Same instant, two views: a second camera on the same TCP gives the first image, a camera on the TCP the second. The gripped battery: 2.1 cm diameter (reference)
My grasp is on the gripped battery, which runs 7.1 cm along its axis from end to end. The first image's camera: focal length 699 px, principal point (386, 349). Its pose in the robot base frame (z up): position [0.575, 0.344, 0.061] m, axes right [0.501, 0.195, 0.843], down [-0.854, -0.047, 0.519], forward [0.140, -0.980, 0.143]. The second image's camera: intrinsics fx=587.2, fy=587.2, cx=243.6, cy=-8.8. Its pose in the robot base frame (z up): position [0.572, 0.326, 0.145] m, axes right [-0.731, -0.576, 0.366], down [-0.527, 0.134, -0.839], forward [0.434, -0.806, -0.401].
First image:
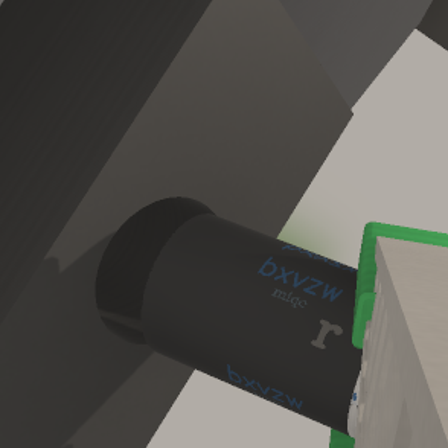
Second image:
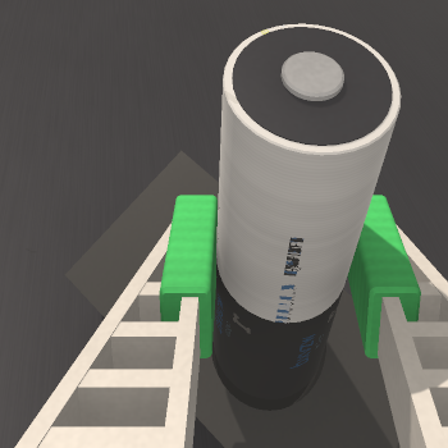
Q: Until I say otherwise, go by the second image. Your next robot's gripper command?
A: Tilt the gripped battery's back end 2.8° left and 15.9° down in the image, pivoting on its tip. Then slide it straight in.

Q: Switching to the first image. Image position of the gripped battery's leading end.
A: (186, 284)

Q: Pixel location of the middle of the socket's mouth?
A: (166, 273)

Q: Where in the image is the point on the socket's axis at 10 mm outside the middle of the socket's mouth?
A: (213, 300)

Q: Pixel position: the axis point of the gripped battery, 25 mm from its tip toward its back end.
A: (345, 348)

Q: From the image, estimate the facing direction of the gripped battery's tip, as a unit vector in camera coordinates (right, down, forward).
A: [-0.91, -0.36, 0.20]

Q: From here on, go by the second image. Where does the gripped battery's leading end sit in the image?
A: (268, 336)

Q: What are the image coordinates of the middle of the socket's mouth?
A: (268, 339)

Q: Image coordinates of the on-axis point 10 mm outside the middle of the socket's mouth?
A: (270, 332)

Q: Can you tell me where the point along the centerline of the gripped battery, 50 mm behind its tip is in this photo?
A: (294, 180)

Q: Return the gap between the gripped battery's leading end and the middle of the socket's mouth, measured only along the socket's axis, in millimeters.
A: 4 mm

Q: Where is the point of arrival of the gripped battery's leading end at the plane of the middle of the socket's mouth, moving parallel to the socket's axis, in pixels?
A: (267, 339)

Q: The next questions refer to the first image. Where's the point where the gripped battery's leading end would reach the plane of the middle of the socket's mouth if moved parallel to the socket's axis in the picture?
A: (166, 272)

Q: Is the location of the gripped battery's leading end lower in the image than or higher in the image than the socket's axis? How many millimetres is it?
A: 0 mm

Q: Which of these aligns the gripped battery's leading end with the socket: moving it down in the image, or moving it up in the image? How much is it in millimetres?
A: 0 mm

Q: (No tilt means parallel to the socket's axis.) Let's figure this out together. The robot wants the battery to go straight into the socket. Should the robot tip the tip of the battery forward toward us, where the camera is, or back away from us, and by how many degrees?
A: Back away from us, 14.2 degrees.

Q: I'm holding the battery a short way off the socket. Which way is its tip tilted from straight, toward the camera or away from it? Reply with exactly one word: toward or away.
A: toward
